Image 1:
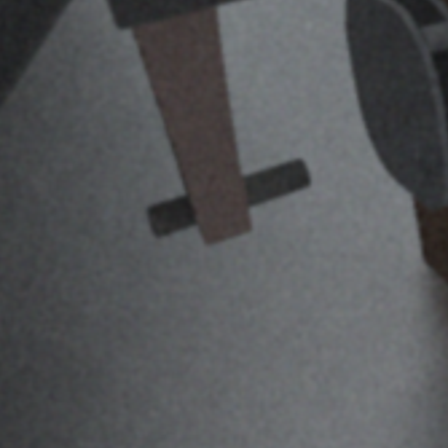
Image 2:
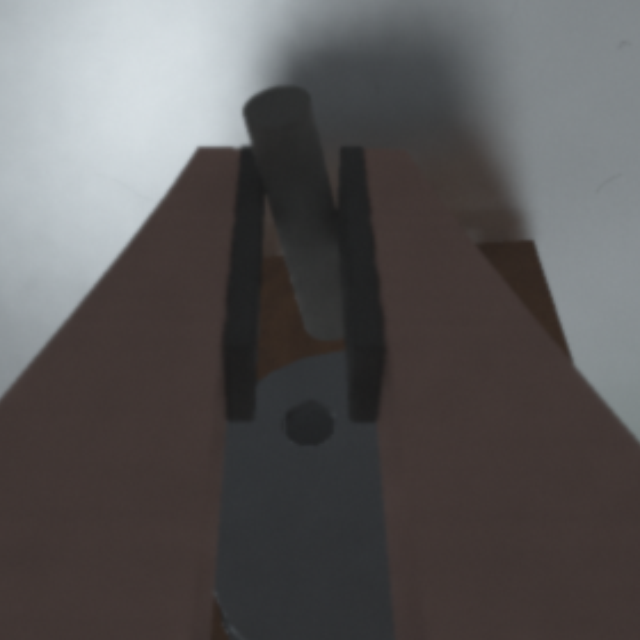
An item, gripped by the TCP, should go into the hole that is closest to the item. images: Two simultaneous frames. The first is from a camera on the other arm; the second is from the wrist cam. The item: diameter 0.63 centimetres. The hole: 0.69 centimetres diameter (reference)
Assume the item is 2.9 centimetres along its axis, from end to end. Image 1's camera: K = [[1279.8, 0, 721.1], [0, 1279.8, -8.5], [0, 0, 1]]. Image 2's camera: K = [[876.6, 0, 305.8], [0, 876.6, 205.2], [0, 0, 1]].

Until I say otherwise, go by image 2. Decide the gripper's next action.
Tilt the item's rear end 7° right and 2° farther from the camera, pivoting on its tip. Shift the item 0.0040 m left and 0.0040 m farther from the camera. Then slide it straight in.
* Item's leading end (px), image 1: (303, 173)
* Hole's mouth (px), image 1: (423, 160)
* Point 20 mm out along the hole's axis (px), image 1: (328, 192)
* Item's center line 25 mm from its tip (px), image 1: (175, 215)
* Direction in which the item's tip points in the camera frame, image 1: [0.74, -0.22, 0.63]
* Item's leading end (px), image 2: (332, 318)
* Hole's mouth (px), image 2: (309, 422)
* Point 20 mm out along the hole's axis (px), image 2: (296, 315)
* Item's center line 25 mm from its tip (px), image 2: (285, 141)
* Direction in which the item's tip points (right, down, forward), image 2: [0.19, 0.74, 0.65]
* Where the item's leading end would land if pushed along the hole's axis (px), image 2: (342, 445)
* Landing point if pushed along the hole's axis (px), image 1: (412, 138)
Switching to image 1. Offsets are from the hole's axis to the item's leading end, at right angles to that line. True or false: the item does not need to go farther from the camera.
True
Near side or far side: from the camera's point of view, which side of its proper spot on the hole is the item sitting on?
Far side
